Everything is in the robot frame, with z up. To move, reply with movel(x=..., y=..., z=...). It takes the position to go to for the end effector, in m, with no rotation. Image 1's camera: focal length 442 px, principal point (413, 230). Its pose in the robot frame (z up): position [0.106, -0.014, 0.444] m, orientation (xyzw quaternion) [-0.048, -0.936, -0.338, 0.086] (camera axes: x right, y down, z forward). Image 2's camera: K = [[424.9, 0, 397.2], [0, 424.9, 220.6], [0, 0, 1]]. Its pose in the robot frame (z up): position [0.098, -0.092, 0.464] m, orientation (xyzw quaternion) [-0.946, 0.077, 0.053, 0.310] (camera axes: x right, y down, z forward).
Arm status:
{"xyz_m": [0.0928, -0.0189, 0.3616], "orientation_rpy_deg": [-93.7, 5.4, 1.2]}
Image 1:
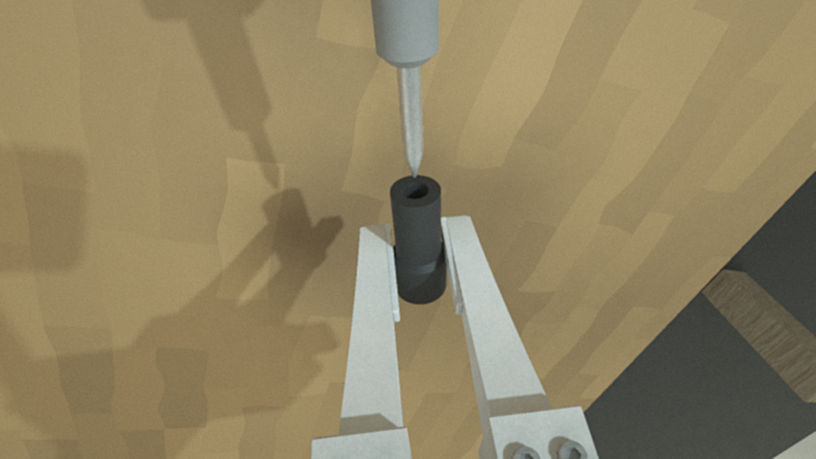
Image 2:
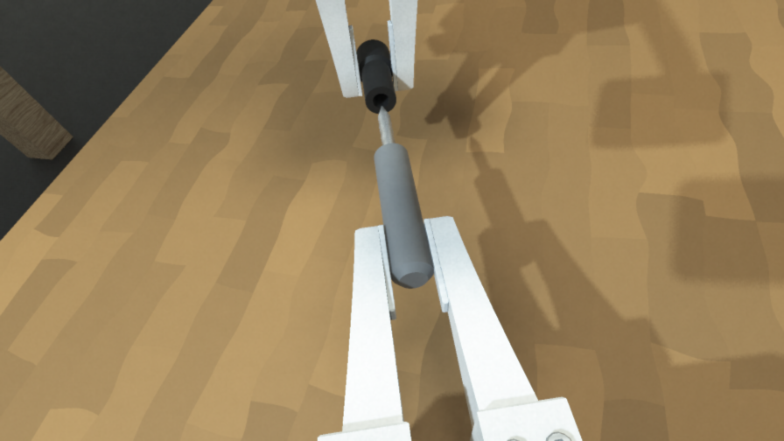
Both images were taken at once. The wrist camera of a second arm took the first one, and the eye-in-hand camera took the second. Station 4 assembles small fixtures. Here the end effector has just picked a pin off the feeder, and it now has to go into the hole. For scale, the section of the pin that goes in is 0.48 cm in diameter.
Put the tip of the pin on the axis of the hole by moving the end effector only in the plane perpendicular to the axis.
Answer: movel(x=0.0928, y=-0.0189, z=0.3616)

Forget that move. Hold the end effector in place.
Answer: movel(x=0.0928, y=-0.0189, z=0.3616)
